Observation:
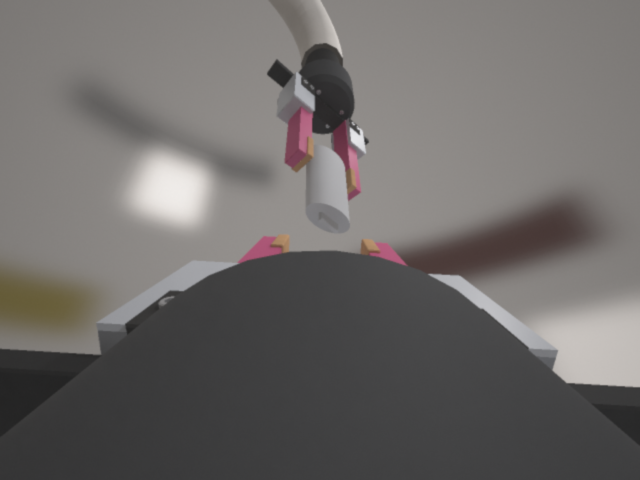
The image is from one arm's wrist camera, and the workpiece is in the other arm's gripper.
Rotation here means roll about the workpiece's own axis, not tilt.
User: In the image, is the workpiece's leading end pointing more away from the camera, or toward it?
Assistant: Toward
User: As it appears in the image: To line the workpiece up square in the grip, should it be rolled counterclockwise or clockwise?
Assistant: Counterclockwise
